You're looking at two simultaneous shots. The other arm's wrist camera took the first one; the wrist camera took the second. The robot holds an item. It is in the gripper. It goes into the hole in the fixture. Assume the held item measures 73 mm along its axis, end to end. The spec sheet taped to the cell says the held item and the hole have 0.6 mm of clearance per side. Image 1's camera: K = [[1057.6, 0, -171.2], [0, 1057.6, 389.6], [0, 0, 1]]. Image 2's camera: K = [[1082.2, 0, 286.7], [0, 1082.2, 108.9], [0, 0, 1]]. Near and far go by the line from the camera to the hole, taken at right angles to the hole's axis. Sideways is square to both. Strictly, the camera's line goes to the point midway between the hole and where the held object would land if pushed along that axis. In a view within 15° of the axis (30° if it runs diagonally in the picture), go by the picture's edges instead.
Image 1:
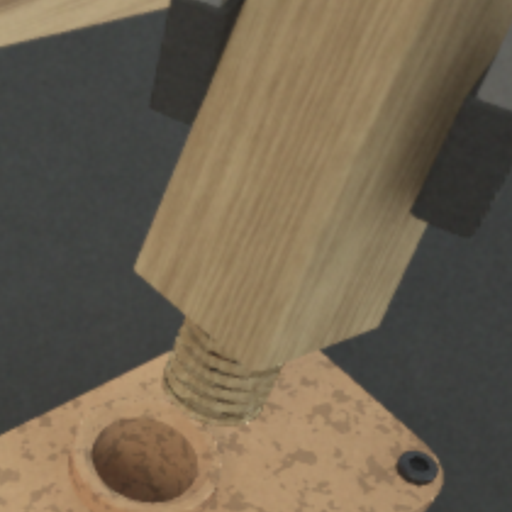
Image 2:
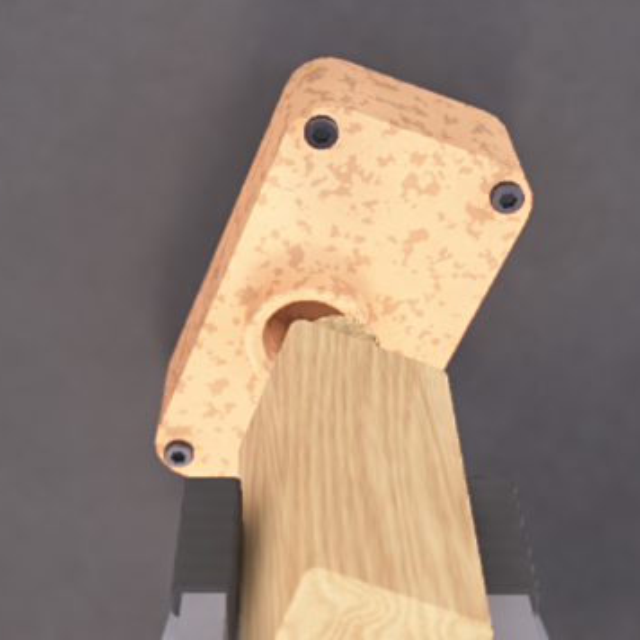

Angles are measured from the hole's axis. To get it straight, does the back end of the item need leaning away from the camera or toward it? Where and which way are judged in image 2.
Away from the camera
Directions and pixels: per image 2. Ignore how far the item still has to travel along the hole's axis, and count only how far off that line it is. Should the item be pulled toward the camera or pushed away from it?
pushed
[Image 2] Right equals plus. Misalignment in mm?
4.9 mm
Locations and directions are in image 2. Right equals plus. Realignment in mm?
-4.9 mm
